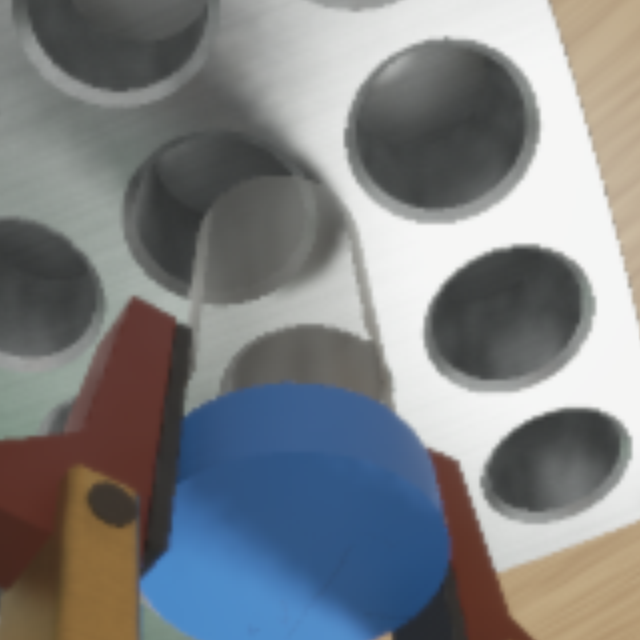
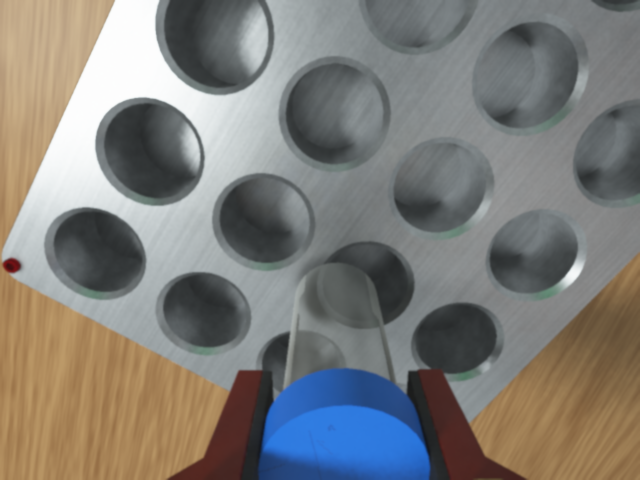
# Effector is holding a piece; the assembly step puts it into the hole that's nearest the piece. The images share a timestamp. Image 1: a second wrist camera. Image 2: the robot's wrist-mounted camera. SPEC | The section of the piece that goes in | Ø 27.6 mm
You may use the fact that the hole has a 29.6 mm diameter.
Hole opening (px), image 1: (219, 221)
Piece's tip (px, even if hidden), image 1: (278, 247)
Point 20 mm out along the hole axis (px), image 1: (214, 281)
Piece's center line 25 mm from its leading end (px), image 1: (282, 328)
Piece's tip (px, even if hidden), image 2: (336, 298)
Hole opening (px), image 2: (365, 286)
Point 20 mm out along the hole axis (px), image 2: (371, 316)
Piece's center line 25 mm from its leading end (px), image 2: (337, 340)
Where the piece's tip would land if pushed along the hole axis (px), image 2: (335, 294)
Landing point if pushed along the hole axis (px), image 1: (278, 238)
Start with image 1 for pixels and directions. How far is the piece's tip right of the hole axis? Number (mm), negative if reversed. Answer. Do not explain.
+10
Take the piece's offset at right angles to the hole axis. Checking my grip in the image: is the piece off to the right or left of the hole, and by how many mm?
Right, 10 mm
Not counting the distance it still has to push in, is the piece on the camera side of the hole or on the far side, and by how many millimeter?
On the far side, 3 mm.
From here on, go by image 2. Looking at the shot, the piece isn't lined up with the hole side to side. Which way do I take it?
Right
